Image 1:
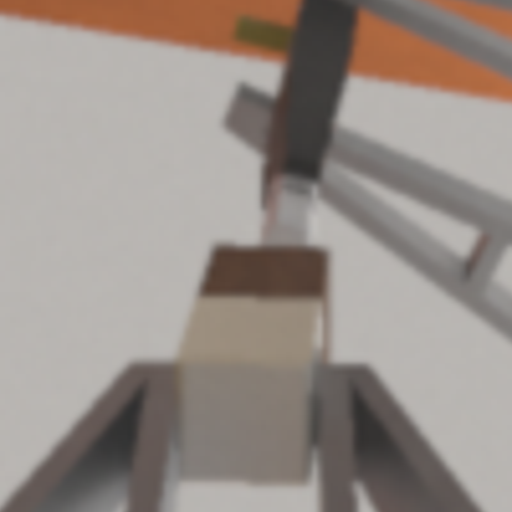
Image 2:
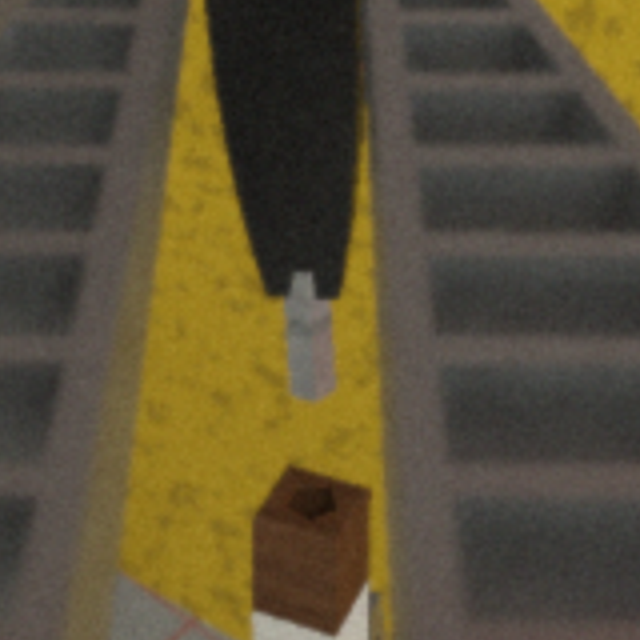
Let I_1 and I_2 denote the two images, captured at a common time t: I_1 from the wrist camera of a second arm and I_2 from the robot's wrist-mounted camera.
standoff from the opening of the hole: 13.3 mm
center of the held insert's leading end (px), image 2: (312, 389)
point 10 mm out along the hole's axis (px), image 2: (312, 417)
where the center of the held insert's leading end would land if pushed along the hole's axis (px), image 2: (311, 501)
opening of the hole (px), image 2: (312, 500)
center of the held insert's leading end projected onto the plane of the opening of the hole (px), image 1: (273, 301)
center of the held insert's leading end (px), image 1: (286, 245)
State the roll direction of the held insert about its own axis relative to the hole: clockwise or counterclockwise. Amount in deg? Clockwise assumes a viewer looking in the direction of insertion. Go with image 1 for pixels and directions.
counterclockwise, 13 degrees
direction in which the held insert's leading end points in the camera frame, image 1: [-0.05, 0.45, -0.89]
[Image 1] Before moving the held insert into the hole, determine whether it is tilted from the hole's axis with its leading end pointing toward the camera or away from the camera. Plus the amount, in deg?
away, 4 degrees
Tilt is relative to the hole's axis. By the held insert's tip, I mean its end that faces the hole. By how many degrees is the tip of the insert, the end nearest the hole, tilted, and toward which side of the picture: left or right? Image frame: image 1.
2° to the right
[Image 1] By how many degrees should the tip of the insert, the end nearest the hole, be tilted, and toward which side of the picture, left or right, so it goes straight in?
2° to the left
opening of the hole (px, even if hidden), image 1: (272, 301)
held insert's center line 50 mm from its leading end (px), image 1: (315, 55)
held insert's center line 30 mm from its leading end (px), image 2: (293, 101)
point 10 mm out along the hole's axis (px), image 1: (282, 259)
